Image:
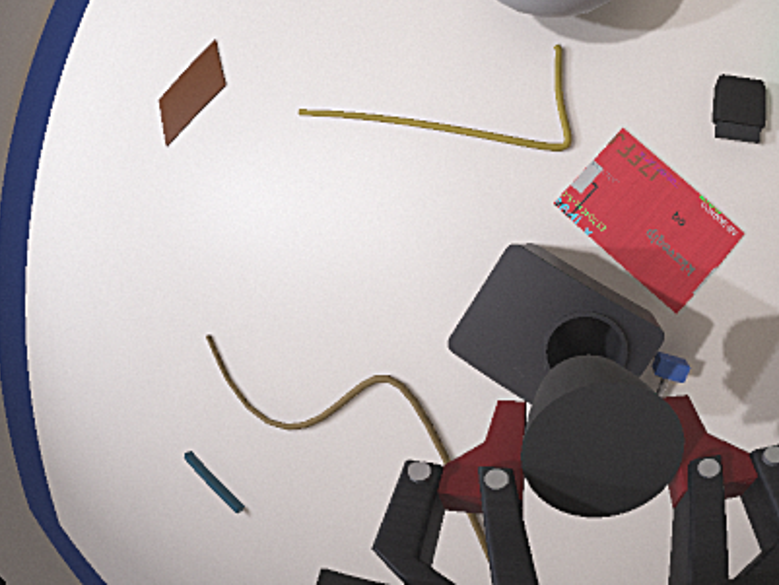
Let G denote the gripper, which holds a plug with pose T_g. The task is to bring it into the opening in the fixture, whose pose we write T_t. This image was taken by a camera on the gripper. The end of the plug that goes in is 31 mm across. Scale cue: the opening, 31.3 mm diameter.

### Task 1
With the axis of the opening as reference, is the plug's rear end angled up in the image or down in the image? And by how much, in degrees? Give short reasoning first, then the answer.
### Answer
Leading end at (586, 400)
30 mm back along its center line: (601, 445)
If it were straight, that would be at (579, 446)
The difference has a component of 1.0 px up in the image
At about 3.96 px/mm, that's 1.0 / 3.96 = 0.3 mm
Its rear end leans asin(0.3 / 30) = 1° that way, so its leading end points down in the image
So: up, 1 degree
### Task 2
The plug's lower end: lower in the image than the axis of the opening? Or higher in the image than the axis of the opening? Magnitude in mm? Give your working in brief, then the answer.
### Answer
Leading end at (586, 400), opening at (584, 353)
Gap along the axis ≈ 61.9 mm
Pushed straight in, it lands at (593, 348)
Its miss has a component of 4.7 px up in the image
Scale that way ≈ 2.3 px/mm
Offset = 4.7 / 2.3 = 2.0 mm
So: higher, 2.0 mm
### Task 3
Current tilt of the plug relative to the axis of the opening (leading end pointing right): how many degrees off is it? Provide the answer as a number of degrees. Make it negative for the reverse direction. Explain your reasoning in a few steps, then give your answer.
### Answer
Leading end at (586, 400)
30 mm back along its center line: (601, 445)
If it were straight, that would be at (579, 446)
The difference has a component of 22.1 px right
At about 4.84 px/mm, that's 22.1 / 4.84 = 4.6 mm
Its rear end leans asin(4.6 / 30) = 9° that way, so its leading end points left
So: -9
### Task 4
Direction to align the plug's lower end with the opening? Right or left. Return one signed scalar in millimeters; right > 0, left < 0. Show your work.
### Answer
Leading end at (586, 400), opening at (584, 353)
Gap along the axis ≈ 61.9 mm
Pushed straight in, it lands at (593, 348)
Its miss has a component of 9.1 px right
Scale that way ≈ 2.48 px/mm
Offset = 9.1 / 2.48 = 3.7 mm
So: -3.7
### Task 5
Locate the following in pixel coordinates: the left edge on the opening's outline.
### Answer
(546, 352)
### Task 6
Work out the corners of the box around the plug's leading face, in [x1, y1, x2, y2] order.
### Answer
[537, 355, 634, 441]
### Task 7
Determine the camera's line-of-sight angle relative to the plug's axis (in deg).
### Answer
21 degrees
